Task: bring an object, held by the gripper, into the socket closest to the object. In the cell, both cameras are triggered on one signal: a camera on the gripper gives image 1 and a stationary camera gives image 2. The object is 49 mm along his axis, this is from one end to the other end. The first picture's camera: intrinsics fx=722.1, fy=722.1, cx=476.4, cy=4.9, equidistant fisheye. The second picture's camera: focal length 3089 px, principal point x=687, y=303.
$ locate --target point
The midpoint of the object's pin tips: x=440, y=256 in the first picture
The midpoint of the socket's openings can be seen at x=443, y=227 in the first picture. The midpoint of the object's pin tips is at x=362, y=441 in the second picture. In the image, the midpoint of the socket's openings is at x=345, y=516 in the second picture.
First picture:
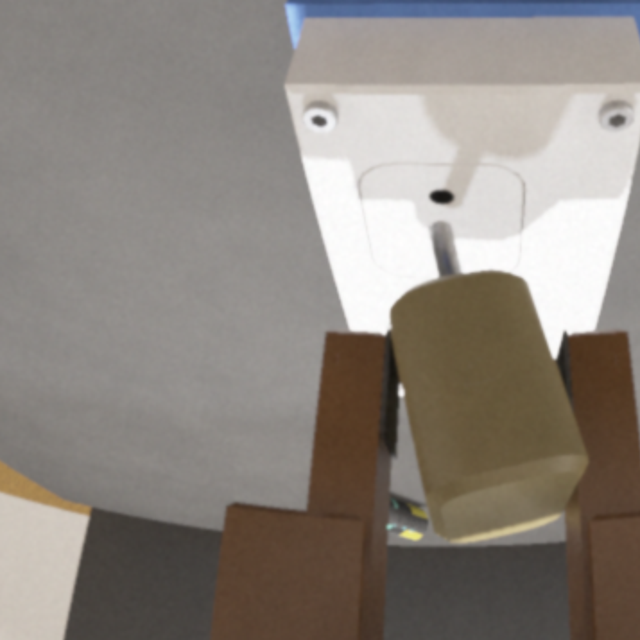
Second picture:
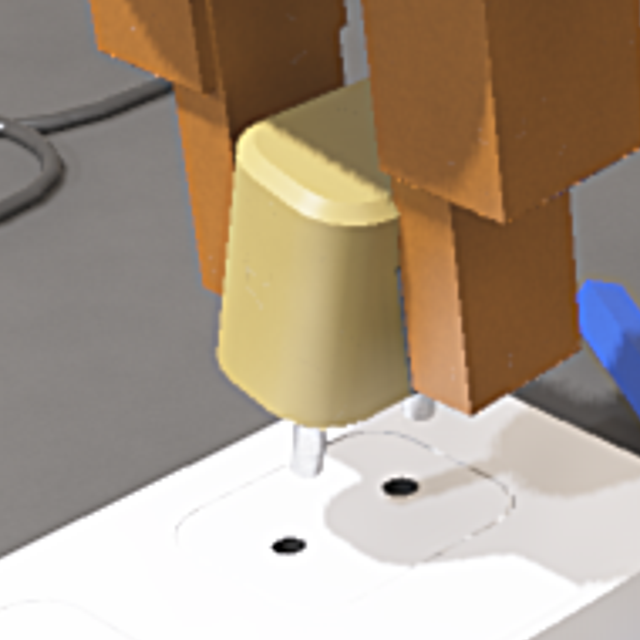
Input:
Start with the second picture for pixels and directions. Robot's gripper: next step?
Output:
Swing the object's rear end 8° left and 10° to the far side, pivoting on its tip. Shift the object 2.7 mm left and 2.5 mm to the near side. Then push it straight in.
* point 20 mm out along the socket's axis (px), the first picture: x=440, y=316
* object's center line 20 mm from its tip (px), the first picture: x=464, y=351
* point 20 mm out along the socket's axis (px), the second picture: x=338, y=378
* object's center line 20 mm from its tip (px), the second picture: x=379, y=317
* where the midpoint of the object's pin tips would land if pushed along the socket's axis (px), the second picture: x=366, y=504
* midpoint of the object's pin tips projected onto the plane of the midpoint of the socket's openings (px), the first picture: x=442, y=216
